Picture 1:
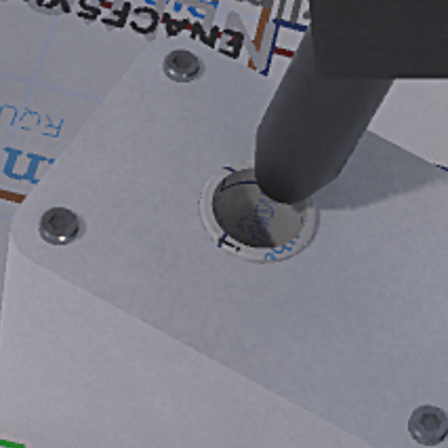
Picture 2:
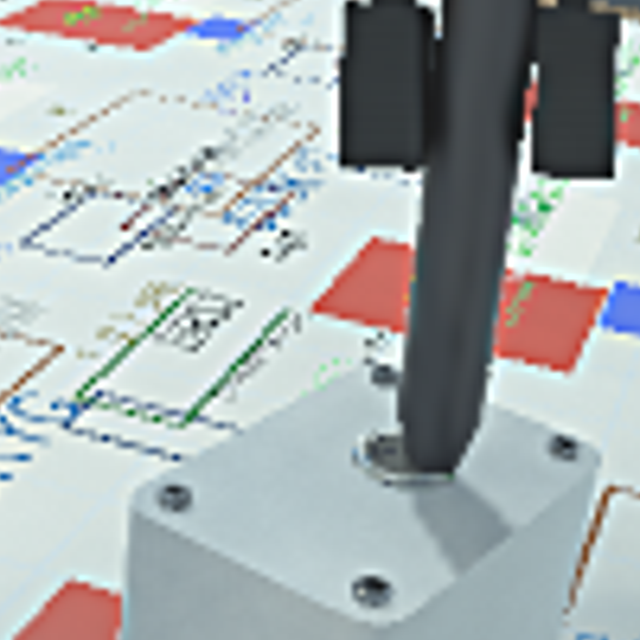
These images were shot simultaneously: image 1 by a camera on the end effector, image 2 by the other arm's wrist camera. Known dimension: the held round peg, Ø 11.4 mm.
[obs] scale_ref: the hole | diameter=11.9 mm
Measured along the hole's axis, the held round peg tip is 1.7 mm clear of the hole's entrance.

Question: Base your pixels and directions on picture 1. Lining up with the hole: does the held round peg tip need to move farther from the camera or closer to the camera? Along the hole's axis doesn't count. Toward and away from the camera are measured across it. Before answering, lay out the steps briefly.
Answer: Picture 1: tip at [283, 178], hole at [259, 207]
Picture 2: tip at [433, 457], hole at [407, 455]
Let g be the gap along the axis, d the offset away from picture 1's camera, and s the offset to the right in picture 1
s ≈ 1.7 mm
In picture 1 it looks 4.3 mm out along the axis: 0.58 g + 0.81 d - 0.01 s = 4.3
In picture 2 it looks 0.2 mm out along the axis: 0.88 g - 0.13 d - 0.46 s = 0.2
Solving: g = 1.7 mm, d = 4.1 mm
=> closer
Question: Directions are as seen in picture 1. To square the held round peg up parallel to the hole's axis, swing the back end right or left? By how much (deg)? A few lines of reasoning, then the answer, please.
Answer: Tip at [283, 178]
20 mm back along its center line: [335, 83]
If it were straight, that would be at [317, 78]
The difference has a component of 19.0 px right
At about 8.74 px/mm, that's 19.0 / 8.74 = 2.2 mm
Its back end leans asin(2.2 / 20) = 6° that way, so its tip points left
=> 6° left
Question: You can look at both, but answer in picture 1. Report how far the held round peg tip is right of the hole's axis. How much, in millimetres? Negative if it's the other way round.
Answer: 1.7
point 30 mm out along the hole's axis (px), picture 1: [309, 53]
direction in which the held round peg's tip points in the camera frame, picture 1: [-0.35, 0.57, 0.74]
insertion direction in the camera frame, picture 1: [-0.25, 0.60, 0.76]
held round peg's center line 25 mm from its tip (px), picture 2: [456, 291]
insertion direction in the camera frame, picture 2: [-0.04, 0.89, 0.45]
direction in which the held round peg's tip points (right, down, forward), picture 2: [0.00, 0.84, 0.54]
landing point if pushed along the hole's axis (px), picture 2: [431, 468]
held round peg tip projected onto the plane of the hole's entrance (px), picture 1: [281, 186]
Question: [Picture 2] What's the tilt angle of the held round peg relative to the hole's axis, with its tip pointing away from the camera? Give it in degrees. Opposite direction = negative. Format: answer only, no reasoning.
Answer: 6
